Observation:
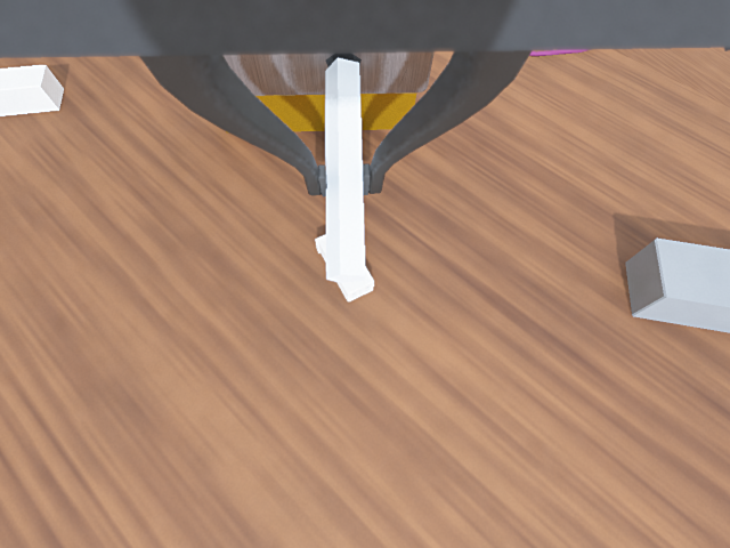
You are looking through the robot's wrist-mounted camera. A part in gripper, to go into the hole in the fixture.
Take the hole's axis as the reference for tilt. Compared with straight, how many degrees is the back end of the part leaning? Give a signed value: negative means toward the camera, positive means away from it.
+14°
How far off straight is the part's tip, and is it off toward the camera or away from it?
14°, toward the camera
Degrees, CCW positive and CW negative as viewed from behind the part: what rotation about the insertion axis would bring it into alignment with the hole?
-19°
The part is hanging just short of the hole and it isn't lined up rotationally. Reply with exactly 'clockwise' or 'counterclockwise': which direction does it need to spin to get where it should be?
clockwise
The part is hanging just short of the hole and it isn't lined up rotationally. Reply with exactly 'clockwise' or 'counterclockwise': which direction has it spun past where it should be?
counterclockwise
